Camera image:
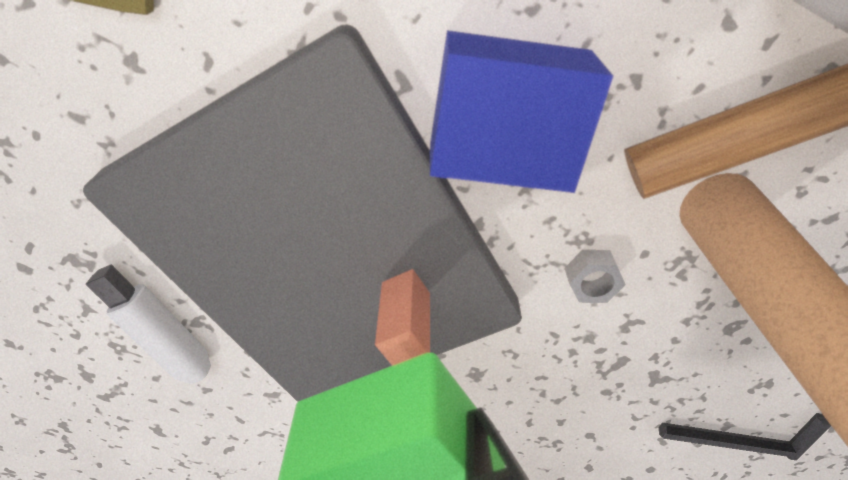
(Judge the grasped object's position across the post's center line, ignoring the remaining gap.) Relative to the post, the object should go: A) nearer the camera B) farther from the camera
B

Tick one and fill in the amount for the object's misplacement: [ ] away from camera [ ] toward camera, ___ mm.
Toward camera, 1 mm

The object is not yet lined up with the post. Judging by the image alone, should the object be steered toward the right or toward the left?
Toward the left
